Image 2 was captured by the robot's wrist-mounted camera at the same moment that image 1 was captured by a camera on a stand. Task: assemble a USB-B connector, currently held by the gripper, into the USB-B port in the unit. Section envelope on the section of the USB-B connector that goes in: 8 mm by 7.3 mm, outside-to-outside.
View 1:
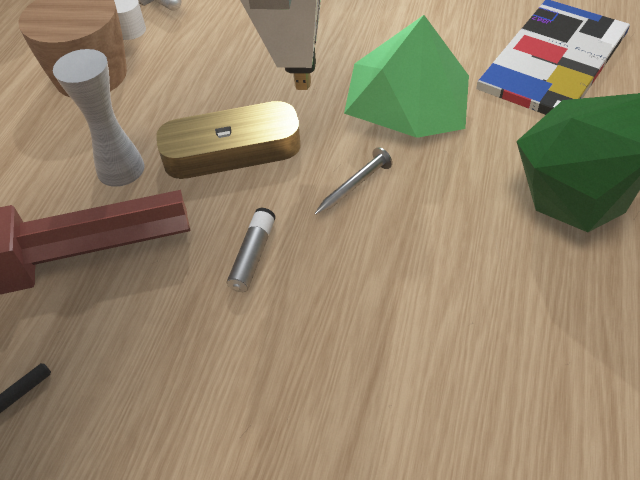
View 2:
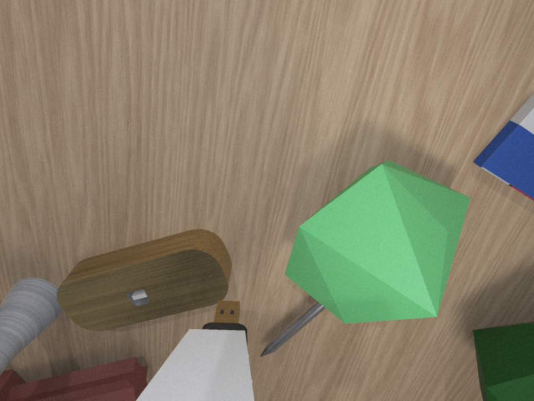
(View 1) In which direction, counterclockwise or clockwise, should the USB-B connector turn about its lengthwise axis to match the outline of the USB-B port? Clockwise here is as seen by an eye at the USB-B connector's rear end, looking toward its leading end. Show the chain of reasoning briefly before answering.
Across its leading end, its midline runs from (294, 85) to (310, 85)
Matched to the USB-B port, that would run from (295, 86) to (310, 83)
So it's rolled about 18° clockwise
Answer: counterclockwise
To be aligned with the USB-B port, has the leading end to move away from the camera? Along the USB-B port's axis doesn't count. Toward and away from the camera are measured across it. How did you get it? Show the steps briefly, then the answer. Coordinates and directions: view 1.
View 1: leading end at (302, 85), USB-B port at (223, 132)
View 2: leading end at (229, 307), USB-B port at (138, 298)
Let g be the gap along the axis, d the offset away from view 1's camera, and s the offset to the right in view 1
s ≈ 44.1 mm
In view 1 it looks 15.6 mm out along the axis: 0.75 g + 0.66 d - 0.05 s = 15.6
In view 2 it looks -7.5 mm out along the axis: 0.72 g - 0.53 d - 0.45 s = -7.5
Solving: g = 20.1 mm, d = 4.1 mm
Answer: no
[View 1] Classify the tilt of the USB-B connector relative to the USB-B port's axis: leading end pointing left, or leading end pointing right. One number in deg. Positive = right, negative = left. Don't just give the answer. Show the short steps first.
Leading end at (302, 85)
10 mm back along its center line: (301, 69)
If it were straight, that would be at (301, 69)
The difference has a component of 0.4 px left
At about 2.0 px/mm, that's 0.4 / 2.0 = 0.2 mm
Its rear end leans asin(0.2 / 10) = 1° that way, so its leading end points right
Answer: 1
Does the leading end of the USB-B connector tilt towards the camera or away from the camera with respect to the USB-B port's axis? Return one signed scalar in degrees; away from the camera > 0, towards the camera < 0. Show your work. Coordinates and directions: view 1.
If it were straight, the USB-B connector would be seen about 52° from end-on
It's seen about 50° from end-on
Its rear end leans 52 - 50 = 2° towards the camera, so its leading end points away from the camera
Answer: 2
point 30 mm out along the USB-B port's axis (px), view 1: (213, 86)
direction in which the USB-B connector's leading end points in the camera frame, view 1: [0.06, 0.60, 0.80]
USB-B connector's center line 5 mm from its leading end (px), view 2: (227, 318)
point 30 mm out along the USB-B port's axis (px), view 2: (112, 356)
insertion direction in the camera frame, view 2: [0.01, -0.46, 0.89]
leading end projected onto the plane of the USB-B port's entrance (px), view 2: (234, 272)
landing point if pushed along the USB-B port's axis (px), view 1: (305, 115)
